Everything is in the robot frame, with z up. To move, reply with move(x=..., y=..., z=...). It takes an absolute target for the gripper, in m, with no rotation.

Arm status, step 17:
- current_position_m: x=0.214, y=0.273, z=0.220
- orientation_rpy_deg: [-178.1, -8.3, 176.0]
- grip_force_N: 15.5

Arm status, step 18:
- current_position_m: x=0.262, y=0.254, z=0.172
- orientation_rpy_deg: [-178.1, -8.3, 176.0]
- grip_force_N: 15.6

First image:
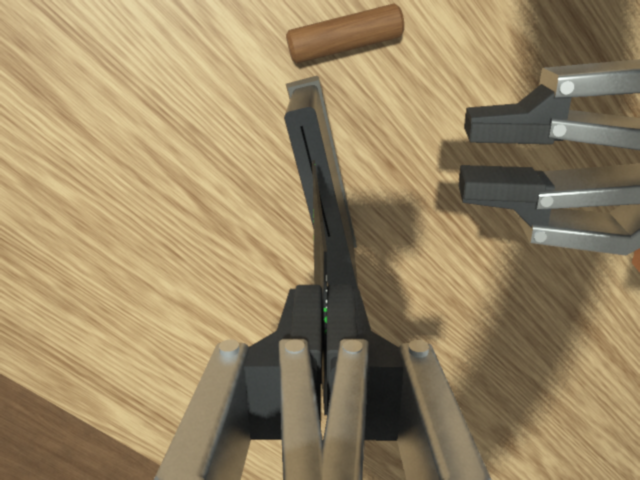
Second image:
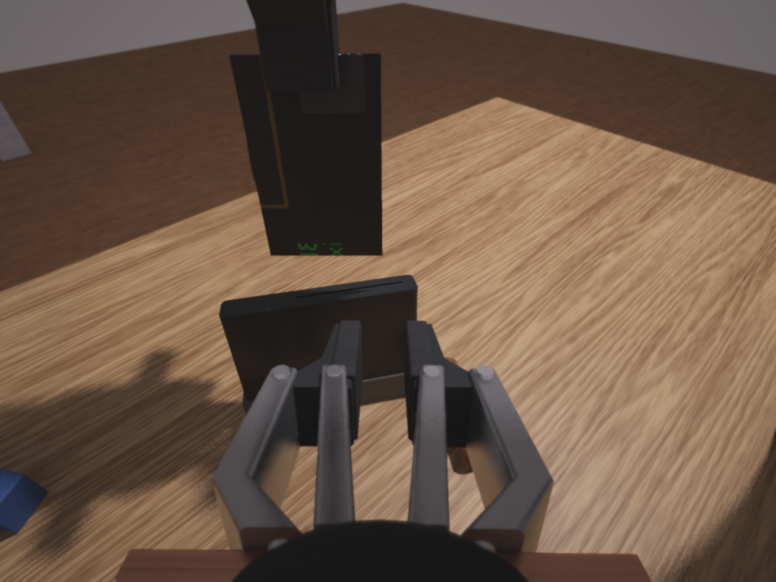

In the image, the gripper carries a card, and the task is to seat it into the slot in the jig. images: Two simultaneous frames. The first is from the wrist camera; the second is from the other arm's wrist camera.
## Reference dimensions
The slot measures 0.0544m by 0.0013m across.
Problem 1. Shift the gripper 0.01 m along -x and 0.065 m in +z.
move(x=0.252, y=0.254, z=0.237)
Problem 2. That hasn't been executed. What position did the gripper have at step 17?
x=0.214, y=0.273, z=0.220
